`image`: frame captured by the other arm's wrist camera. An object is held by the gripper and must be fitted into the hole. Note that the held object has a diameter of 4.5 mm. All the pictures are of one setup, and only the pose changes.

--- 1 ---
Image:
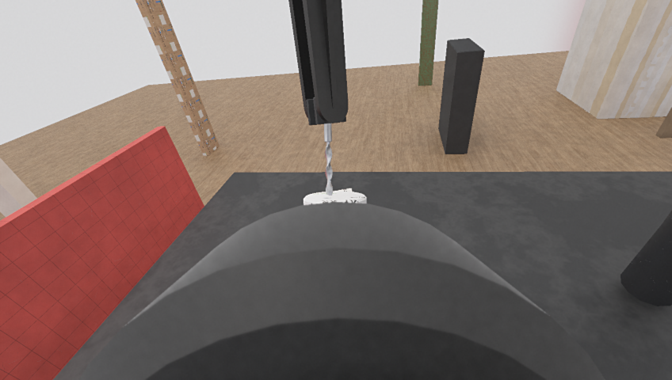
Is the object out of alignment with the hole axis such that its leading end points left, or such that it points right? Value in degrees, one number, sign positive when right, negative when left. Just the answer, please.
-0.2
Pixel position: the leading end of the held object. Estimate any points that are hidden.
[329, 194]
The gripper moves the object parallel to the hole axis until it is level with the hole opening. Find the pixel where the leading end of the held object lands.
[329, 197]
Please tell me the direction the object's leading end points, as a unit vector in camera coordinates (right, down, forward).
[0.01, 0.96, 0.26]

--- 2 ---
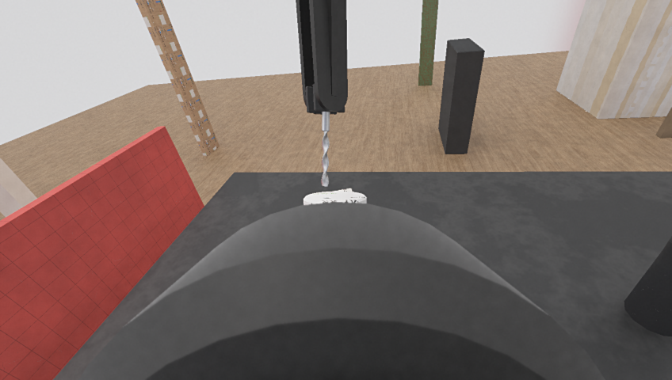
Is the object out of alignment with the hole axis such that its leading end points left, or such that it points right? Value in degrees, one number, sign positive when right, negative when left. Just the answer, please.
-2.4
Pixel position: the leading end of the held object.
[324, 185]
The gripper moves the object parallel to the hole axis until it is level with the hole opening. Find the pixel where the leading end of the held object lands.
[325, 197]
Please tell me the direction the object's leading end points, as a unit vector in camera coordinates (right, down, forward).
[-0.02, 0.98, 0.21]

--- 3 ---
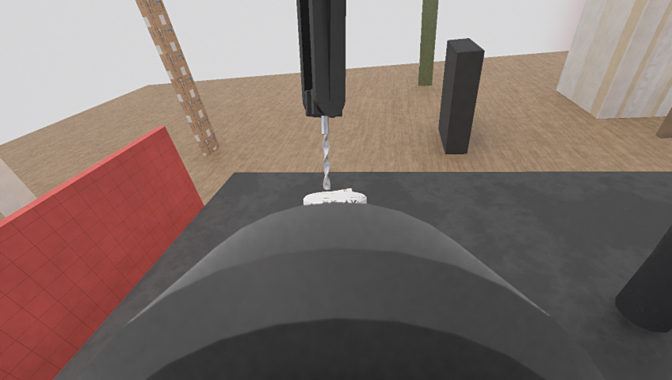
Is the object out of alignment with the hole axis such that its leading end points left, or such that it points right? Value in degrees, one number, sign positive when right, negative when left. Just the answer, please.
0.0
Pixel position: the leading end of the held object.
[326, 189]
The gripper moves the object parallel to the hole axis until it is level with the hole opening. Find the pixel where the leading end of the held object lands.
[327, 197]
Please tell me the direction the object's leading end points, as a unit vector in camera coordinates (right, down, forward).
[0.02, 0.99, 0.16]

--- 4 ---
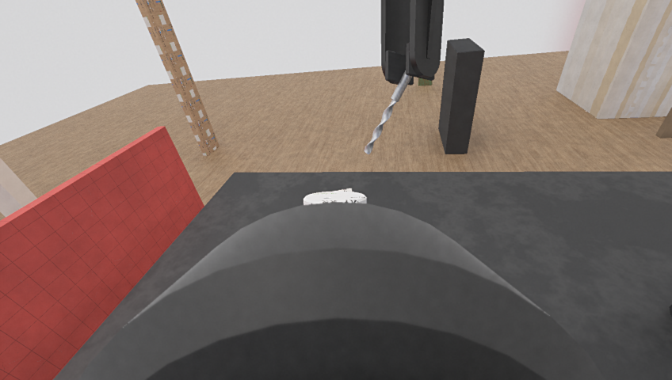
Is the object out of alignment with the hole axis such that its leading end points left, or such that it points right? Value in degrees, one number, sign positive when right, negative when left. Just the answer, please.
-25.9
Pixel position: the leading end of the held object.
[366, 152]
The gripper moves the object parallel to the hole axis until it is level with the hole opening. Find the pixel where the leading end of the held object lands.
[366, 197]
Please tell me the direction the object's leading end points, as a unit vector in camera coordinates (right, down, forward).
[-0.41, 0.80, 0.45]

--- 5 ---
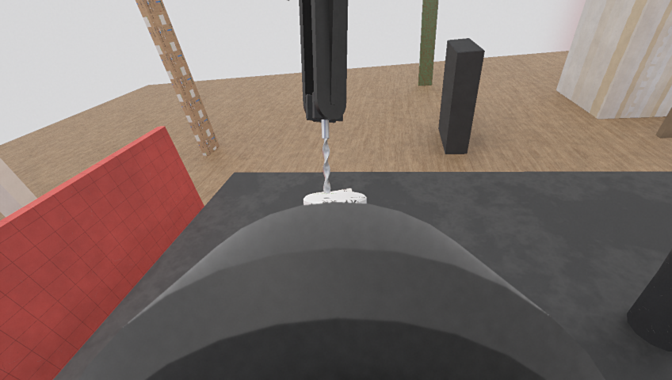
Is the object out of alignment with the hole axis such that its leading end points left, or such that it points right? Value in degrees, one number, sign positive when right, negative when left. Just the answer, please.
0.0
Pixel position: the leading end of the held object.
[327, 193]
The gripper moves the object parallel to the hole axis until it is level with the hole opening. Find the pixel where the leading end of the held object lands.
[327, 197]
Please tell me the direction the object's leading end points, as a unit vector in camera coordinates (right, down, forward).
[0.02, 0.99, 0.16]

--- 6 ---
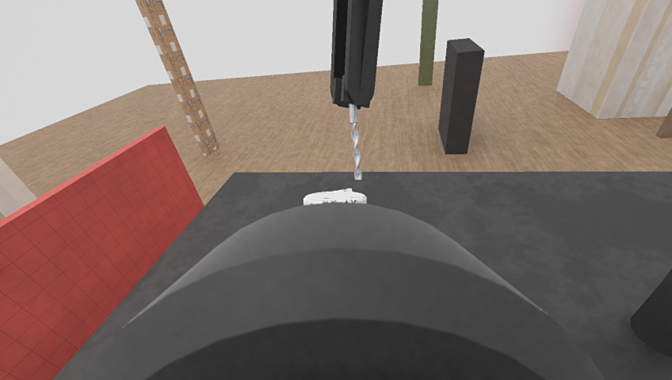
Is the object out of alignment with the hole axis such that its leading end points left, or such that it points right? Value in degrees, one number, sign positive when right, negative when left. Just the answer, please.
+3.5
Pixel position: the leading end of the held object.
[358, 179]
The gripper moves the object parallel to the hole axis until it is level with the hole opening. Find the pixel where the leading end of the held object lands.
[358, 198]
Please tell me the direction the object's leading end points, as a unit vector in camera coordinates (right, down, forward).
[0.08, 1.00, 0.04]

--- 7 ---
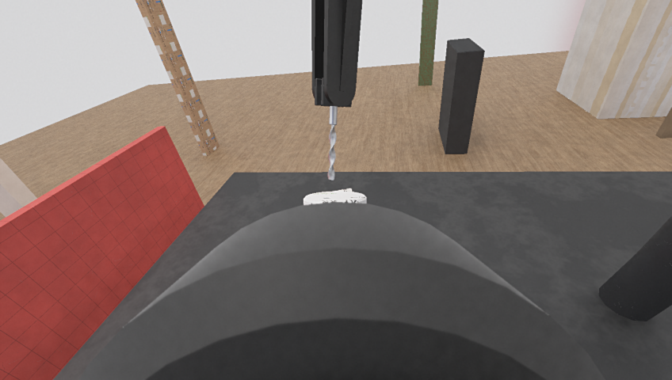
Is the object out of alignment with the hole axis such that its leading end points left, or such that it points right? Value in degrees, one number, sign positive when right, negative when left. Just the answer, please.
-3.3
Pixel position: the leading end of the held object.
[331, 179]
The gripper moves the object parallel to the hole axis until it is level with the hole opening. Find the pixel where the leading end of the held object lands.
[331, 197]
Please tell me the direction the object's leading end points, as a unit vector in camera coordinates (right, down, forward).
[-0.04, 0.97, 0.24]

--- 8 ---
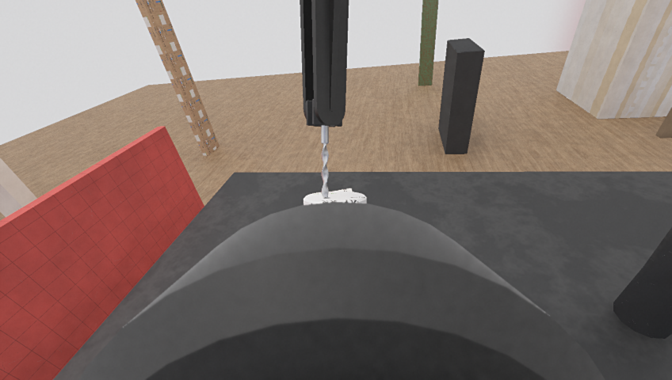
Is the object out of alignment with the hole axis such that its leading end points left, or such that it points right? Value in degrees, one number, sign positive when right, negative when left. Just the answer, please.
-1.5
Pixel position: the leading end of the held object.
[325, 196]
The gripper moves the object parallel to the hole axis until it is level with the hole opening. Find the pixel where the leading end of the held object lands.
[325, 197]
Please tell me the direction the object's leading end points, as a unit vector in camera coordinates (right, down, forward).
[-0.01, 0.99, 0.15]
